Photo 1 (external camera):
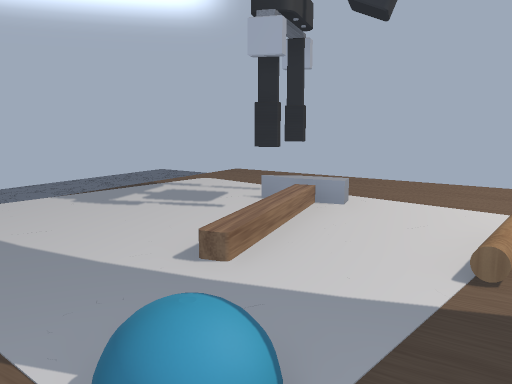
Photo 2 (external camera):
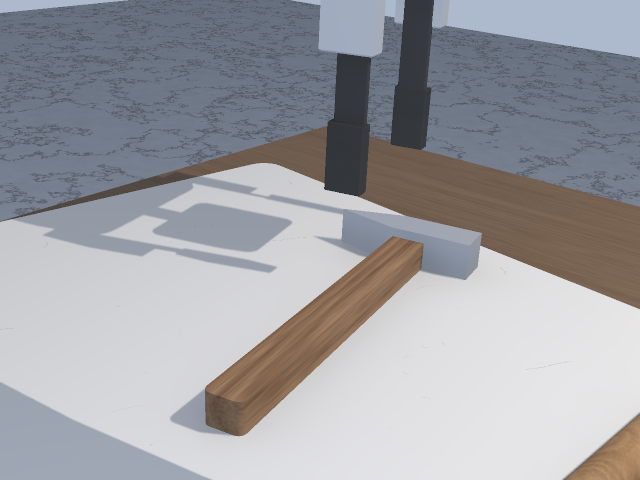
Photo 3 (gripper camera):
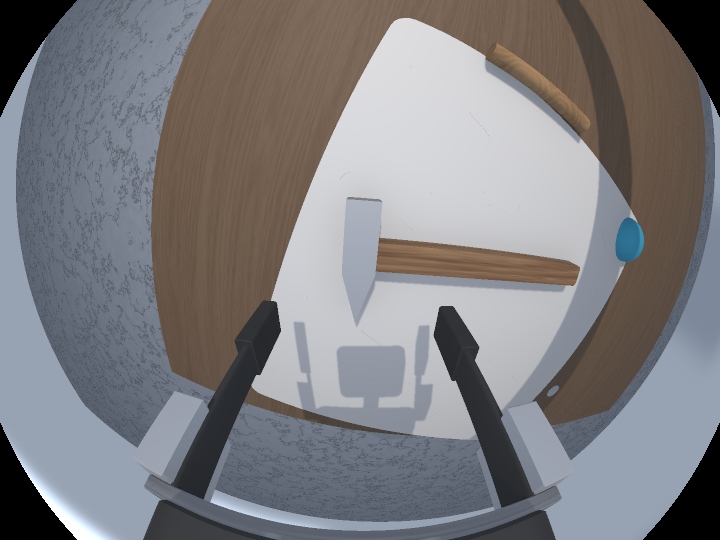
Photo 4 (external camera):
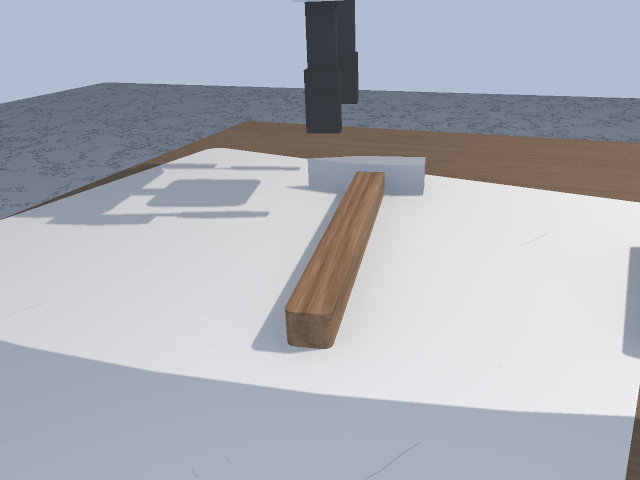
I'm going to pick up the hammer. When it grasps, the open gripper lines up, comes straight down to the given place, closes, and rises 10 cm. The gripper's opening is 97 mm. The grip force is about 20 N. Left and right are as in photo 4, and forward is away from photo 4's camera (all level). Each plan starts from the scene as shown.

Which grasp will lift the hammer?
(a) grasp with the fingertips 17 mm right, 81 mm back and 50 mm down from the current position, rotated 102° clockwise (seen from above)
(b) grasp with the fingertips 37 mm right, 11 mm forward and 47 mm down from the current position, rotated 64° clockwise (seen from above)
(a)

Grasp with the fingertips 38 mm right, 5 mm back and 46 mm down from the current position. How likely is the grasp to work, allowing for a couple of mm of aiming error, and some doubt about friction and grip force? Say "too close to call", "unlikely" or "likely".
unlikely

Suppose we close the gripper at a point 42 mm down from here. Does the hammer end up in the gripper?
Yes.
